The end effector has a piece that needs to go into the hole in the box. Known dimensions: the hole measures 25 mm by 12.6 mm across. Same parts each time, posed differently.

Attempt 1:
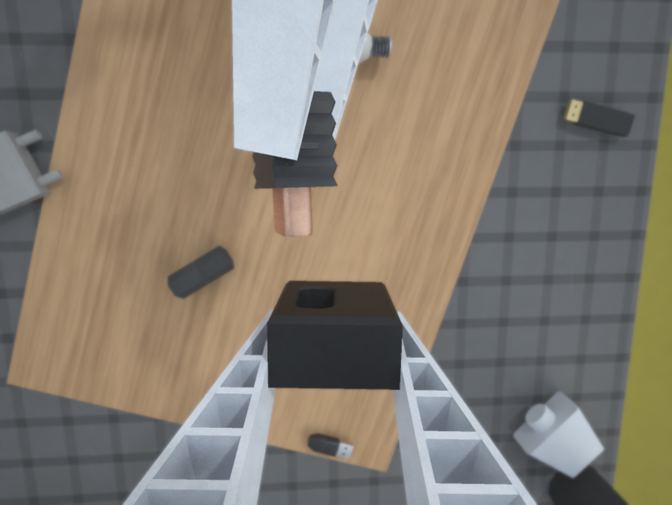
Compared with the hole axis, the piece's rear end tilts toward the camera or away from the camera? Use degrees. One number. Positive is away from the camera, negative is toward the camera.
2
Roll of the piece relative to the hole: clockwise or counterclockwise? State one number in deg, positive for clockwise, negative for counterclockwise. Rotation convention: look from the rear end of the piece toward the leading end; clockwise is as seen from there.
-18
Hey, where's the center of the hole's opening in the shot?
(315, 296)

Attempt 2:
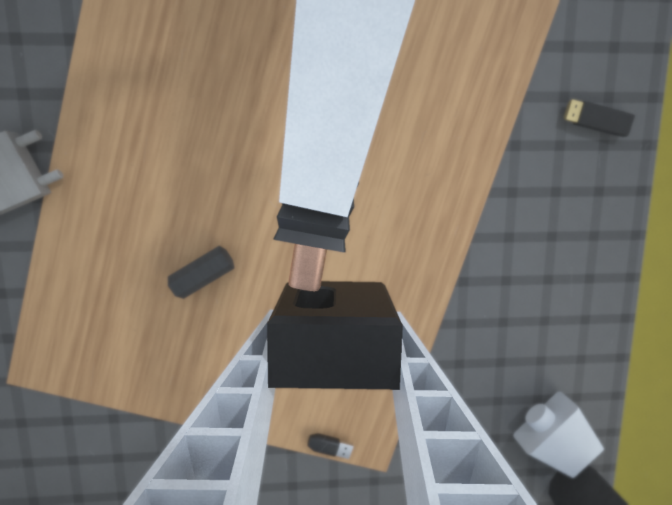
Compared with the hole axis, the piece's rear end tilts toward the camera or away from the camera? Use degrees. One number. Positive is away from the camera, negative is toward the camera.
-2
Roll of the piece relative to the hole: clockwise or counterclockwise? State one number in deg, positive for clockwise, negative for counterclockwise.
0
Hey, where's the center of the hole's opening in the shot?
(315, 296)

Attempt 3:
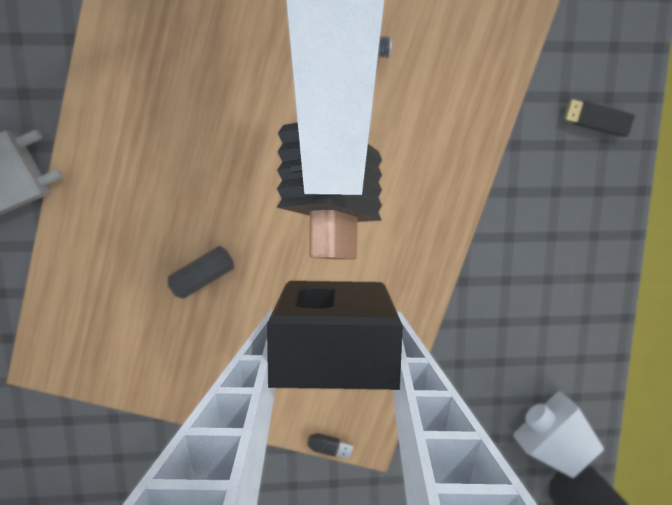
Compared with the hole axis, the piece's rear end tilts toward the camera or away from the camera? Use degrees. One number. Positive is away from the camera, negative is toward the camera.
13
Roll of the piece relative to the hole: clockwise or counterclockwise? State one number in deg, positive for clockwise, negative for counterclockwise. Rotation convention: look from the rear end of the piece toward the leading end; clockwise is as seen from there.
27
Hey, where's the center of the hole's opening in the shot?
(315, 296)

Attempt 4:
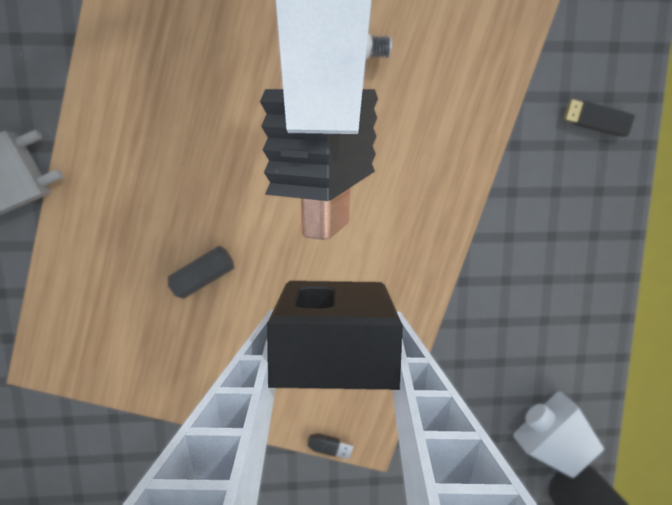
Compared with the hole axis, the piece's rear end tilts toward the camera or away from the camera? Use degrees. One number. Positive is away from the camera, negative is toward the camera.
-11
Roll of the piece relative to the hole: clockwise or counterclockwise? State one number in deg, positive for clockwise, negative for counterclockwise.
20
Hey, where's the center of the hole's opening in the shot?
(315, 296)

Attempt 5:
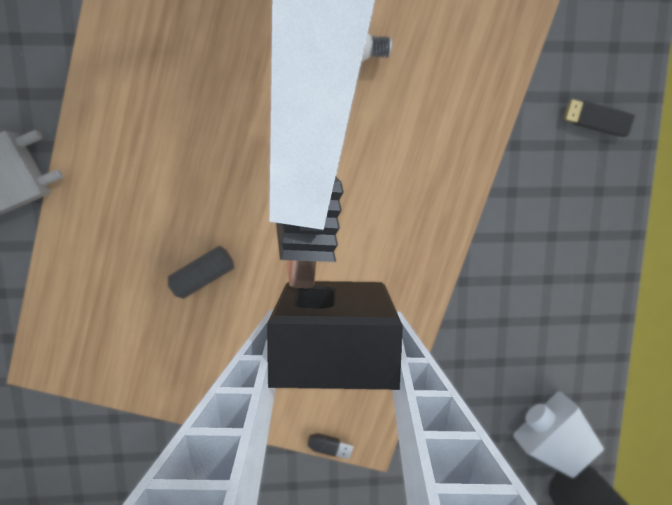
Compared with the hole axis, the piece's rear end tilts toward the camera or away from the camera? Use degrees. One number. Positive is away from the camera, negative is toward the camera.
-9
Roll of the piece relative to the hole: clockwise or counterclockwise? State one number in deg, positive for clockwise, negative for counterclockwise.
-10
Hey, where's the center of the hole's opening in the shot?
(315, 296)

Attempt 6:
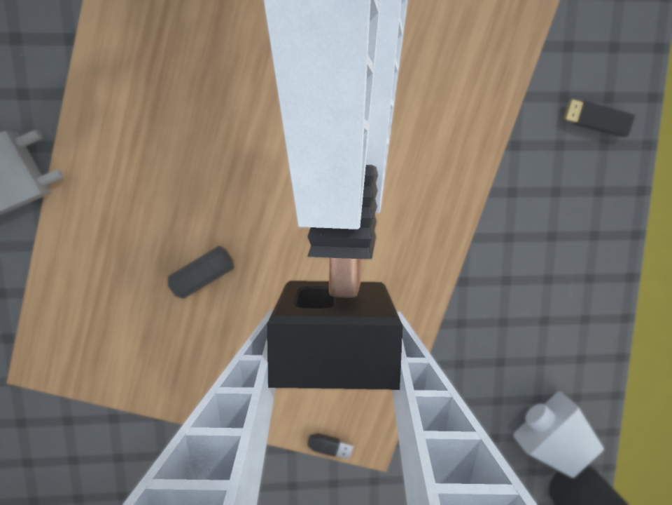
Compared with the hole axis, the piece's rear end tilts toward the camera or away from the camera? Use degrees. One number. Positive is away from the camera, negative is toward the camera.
0
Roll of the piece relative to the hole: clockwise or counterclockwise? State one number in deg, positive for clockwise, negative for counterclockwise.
7
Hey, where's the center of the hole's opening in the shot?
(315, 296)

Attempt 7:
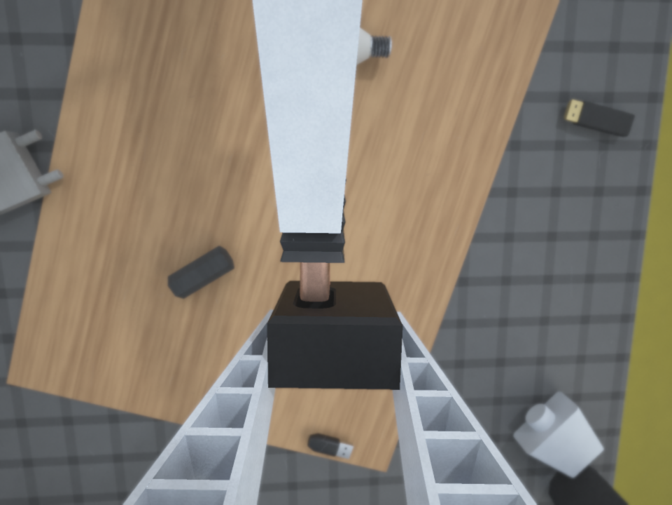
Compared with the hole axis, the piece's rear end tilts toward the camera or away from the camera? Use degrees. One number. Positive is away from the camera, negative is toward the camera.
0
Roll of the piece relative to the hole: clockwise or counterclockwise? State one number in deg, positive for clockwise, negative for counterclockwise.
0
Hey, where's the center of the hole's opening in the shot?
(315, 296)

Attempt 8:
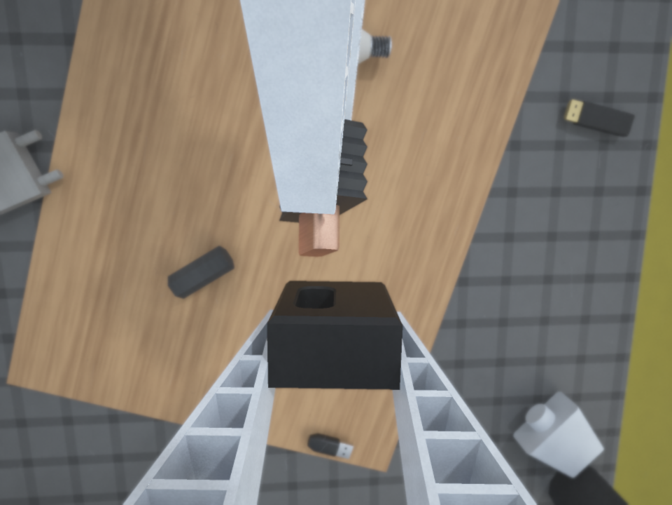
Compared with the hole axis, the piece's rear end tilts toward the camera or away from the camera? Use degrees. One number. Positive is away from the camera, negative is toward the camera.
19
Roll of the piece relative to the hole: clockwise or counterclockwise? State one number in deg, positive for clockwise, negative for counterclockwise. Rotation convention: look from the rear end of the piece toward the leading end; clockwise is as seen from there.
-21
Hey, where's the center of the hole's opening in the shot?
(315, 296)
